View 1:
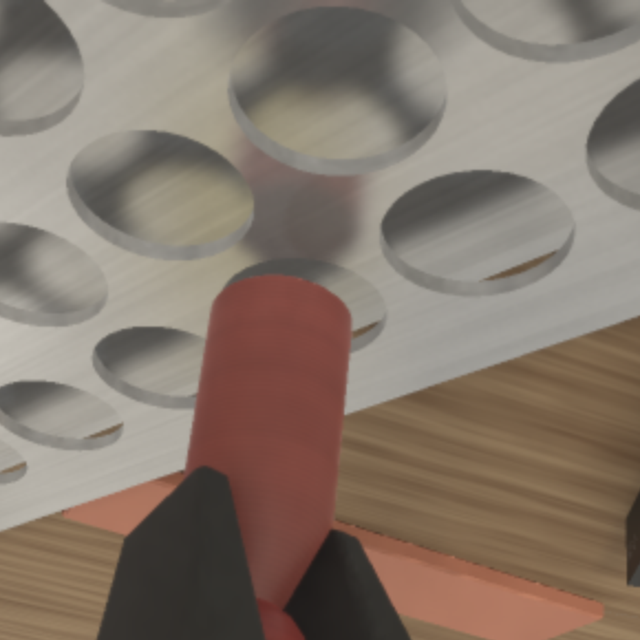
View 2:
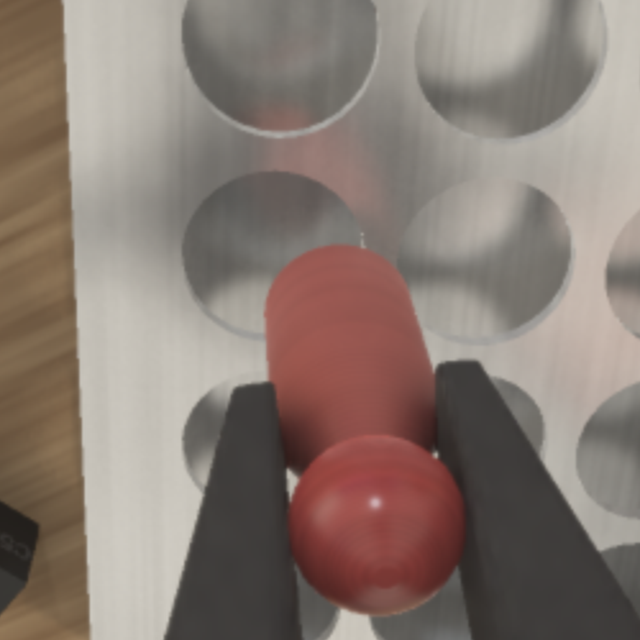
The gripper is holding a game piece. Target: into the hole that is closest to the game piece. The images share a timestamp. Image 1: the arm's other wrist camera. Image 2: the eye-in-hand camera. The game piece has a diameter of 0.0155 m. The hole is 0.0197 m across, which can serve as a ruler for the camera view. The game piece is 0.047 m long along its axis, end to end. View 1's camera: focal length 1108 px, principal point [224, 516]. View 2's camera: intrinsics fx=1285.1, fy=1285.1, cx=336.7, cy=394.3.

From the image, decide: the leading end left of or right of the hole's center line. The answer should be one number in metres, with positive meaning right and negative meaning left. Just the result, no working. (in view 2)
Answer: 0.0060

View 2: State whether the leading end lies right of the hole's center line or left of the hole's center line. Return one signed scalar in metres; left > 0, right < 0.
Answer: -0.0060

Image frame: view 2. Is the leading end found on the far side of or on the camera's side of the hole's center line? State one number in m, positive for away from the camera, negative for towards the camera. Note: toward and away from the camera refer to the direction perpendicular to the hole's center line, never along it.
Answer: 0.0044
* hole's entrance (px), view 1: [302, 312]
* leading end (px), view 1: [281, 316]
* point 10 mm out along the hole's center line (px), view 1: [293, 384]
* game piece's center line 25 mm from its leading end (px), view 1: [255, 523]
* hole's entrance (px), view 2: [273, 259]
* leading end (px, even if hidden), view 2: [337, 311]
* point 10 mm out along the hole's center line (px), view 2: [276, 296]
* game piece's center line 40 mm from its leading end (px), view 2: [376, 524]
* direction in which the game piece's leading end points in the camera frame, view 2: [-0.07, -0.47, 0.88]
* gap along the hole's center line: 0.0060 m
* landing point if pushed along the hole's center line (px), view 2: [333, 289]
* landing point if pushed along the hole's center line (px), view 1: [287, 272]
